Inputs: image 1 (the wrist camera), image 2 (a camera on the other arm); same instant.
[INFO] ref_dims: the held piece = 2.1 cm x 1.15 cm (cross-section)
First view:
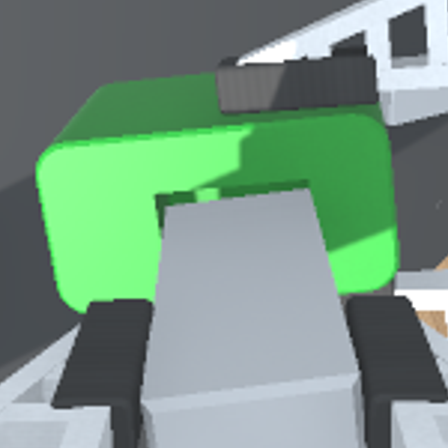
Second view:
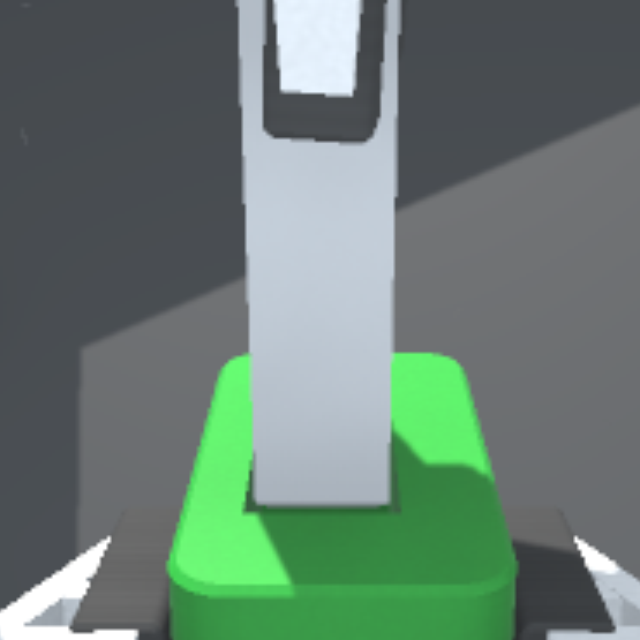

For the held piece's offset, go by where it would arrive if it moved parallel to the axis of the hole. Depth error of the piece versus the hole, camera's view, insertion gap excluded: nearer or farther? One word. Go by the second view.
nearer
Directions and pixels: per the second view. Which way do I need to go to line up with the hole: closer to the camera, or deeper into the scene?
Deeper into the scene.
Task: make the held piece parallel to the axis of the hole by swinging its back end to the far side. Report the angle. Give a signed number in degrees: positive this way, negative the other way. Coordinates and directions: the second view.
6
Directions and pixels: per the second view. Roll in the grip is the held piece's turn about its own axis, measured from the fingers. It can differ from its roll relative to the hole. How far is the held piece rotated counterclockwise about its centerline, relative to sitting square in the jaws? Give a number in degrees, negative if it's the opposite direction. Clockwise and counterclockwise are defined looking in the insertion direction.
6
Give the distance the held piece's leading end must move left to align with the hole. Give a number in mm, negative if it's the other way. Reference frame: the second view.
0.0
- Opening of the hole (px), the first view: [236, 229]
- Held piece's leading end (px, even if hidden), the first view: [242, 231]
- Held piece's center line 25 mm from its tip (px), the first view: [247, 305]
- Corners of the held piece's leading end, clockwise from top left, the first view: [173, 209], [303, 192], [309, 253], [183, 269]
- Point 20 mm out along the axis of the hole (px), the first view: [224, 287]
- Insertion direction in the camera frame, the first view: [0.05, -0.30, 0.95]
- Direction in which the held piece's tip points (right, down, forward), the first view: [-0.05, -0.29, 0.96]
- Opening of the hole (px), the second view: [323, 455]
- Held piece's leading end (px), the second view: [323, 449]
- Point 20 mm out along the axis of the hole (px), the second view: [322, 254]
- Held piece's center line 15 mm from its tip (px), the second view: [322, 304]
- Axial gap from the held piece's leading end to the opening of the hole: 1.0 mm
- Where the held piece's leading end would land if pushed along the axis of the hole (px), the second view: [323, 459]
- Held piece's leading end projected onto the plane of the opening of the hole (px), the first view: [243, 228]
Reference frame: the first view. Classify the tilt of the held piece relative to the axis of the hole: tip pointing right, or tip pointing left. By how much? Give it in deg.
5° left
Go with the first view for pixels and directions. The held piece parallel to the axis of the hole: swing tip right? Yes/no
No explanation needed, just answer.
Yes
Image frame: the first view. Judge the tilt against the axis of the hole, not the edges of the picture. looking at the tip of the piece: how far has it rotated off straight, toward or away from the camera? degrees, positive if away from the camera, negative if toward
+2°
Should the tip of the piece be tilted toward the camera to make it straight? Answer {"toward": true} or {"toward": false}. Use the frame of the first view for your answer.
{"toward": true}
